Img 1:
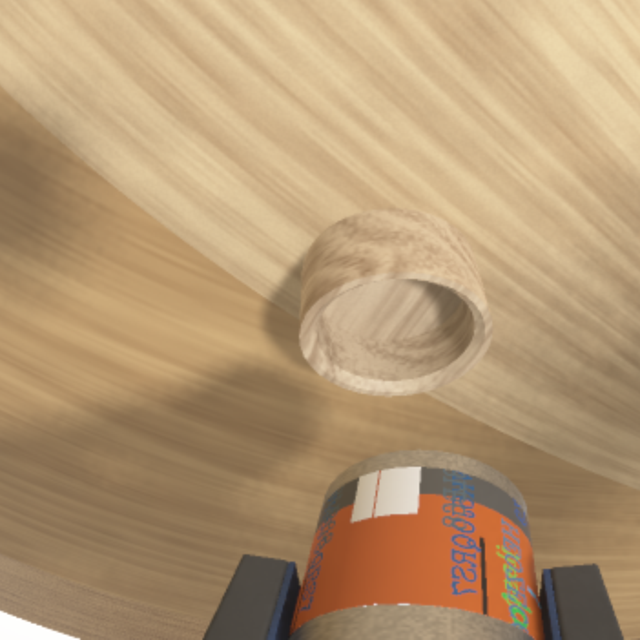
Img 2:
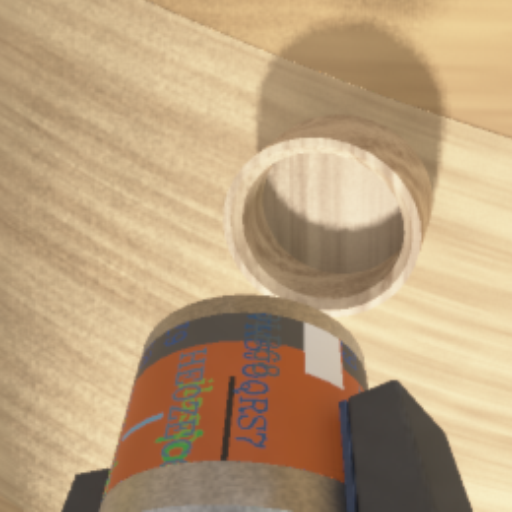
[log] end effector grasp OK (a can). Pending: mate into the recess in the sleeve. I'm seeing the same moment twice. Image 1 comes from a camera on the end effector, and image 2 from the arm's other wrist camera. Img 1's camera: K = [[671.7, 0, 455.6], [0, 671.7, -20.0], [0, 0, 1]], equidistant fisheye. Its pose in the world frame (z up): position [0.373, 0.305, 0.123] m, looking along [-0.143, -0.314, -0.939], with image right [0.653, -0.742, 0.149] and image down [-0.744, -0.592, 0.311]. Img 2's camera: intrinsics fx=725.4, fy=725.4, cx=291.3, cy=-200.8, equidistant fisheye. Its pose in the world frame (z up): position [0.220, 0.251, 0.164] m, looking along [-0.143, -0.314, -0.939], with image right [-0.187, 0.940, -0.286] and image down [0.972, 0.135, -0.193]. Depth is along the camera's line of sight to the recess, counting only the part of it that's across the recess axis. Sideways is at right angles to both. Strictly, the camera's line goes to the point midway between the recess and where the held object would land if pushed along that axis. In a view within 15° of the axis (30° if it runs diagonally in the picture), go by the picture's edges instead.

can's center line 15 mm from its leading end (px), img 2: [249, 433]
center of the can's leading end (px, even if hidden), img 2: [253, 364]
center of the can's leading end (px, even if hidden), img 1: [425, 512]
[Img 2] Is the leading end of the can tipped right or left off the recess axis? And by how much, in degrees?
20° left
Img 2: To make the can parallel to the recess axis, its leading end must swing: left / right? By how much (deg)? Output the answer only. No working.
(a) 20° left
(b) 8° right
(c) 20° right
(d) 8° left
c
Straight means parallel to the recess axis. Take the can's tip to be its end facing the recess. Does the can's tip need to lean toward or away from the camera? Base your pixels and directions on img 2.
It needs to lean away from the camera.
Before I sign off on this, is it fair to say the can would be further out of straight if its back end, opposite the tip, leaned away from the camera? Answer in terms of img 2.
Yes
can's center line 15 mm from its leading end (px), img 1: [421, 576]
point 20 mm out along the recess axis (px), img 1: [405, 412]
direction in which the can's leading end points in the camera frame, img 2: [0.00, 0.00, 1.00]
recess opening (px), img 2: [318, 231]
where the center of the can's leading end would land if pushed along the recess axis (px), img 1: [399, 323]
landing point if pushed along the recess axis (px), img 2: [328, 254]
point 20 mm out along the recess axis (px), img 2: [290, 269]
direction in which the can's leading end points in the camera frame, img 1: [0.00, 0.00, 1.00]
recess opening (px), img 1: [397, 340]
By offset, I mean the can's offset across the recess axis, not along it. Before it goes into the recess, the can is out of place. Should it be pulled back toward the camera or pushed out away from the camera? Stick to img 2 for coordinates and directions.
Pulled back
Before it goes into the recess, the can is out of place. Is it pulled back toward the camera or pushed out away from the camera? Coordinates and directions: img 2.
Pushed out
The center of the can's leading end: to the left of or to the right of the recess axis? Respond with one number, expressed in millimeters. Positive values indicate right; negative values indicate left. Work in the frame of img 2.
4
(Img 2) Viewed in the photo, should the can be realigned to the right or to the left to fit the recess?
Left
